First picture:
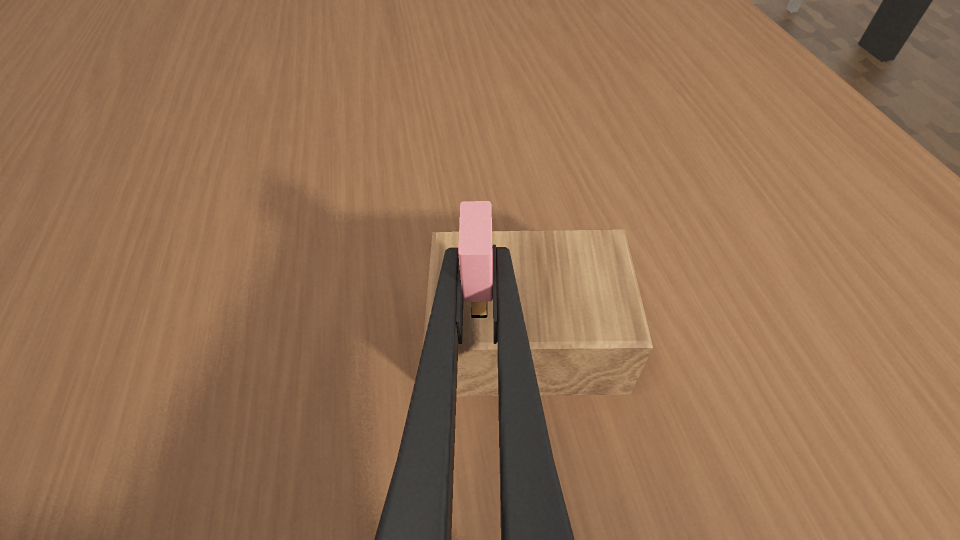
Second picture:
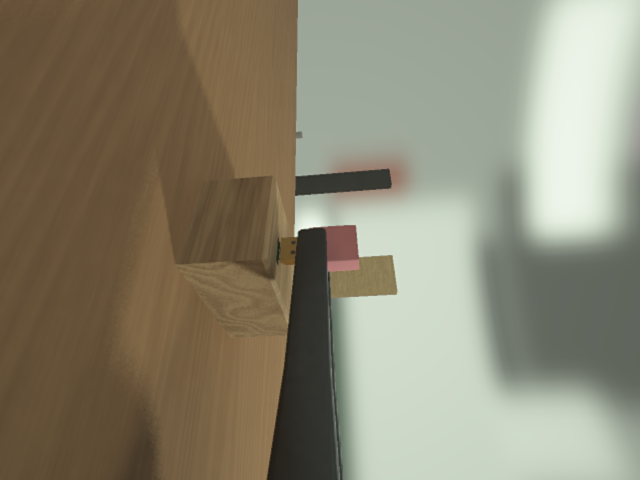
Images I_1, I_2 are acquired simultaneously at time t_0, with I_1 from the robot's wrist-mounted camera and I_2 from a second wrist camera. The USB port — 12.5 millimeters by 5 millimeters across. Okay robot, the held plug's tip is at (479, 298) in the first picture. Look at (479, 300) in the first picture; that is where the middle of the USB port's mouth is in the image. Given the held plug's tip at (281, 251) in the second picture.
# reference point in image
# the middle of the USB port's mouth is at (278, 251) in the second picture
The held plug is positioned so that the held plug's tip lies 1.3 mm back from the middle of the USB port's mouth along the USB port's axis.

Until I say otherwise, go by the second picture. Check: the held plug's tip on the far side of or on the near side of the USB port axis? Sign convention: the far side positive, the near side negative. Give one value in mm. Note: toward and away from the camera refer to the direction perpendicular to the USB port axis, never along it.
0.0

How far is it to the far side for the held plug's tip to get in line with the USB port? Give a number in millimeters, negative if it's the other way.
0.0

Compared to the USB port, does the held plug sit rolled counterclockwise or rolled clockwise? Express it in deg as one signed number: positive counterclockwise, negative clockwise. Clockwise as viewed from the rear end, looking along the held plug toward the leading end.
0

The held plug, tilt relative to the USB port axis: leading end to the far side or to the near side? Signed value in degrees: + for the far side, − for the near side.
0
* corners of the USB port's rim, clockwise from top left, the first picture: (471, 284), (487, 284), (487, 317), (471, 318)
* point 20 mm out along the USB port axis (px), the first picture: (477, 260)
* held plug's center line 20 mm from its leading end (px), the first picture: (477, 258)
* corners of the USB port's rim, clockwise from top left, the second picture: (278, 236), (280, 243), (278, 266), (275, 259)
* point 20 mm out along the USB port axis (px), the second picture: (324, 248)
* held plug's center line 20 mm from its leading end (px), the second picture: (327, 248)
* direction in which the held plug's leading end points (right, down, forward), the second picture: [-0.99, 0.06, 0.08]
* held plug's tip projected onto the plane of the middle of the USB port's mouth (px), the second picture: (278, 251)
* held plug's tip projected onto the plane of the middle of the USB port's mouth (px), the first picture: (479, 301)

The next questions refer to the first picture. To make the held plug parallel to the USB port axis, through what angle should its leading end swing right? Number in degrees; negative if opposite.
0

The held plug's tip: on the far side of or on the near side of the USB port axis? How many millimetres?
near side, 0.1 mm
